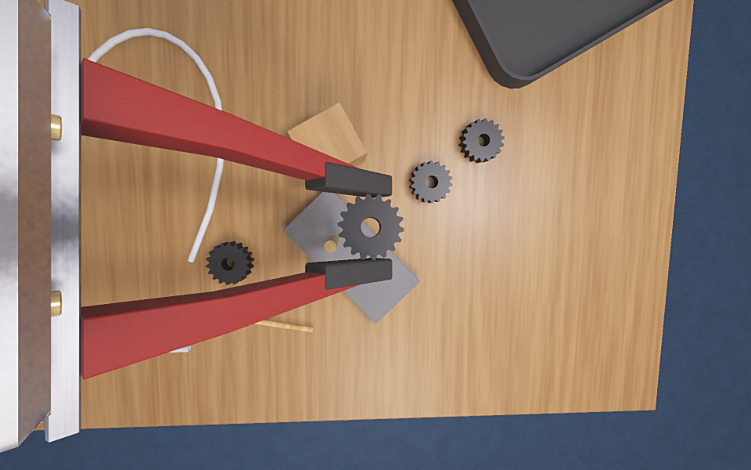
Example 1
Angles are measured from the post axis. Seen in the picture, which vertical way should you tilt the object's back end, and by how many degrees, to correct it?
Down, 5°
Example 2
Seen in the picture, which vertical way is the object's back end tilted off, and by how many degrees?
Up, 5°
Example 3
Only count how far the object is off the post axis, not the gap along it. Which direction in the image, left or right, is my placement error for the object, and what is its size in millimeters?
Right, 23 mm
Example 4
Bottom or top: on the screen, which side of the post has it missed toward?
top
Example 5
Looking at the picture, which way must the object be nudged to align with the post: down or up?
Down
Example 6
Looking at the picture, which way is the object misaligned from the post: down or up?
Up
